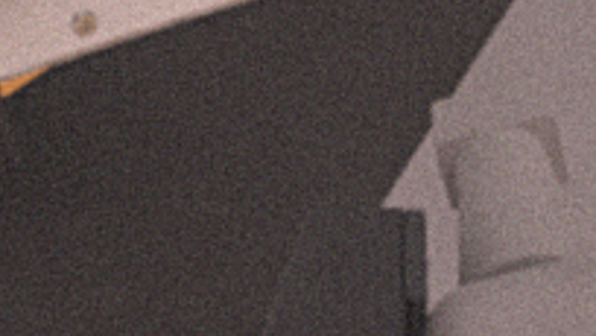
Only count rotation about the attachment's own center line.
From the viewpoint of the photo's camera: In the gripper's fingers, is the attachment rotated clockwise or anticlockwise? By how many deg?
Anticlockwise, 15.6°
